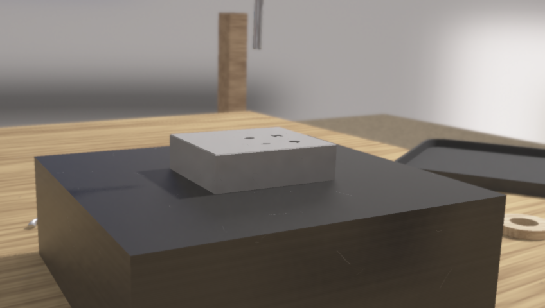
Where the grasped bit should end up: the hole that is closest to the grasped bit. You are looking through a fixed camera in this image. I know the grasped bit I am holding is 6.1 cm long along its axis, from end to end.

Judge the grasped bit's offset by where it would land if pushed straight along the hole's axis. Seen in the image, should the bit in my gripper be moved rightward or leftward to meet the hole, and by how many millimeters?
Leftward, 2.9 mm
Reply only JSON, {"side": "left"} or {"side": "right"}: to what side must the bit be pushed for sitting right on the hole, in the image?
{"side": "left"}
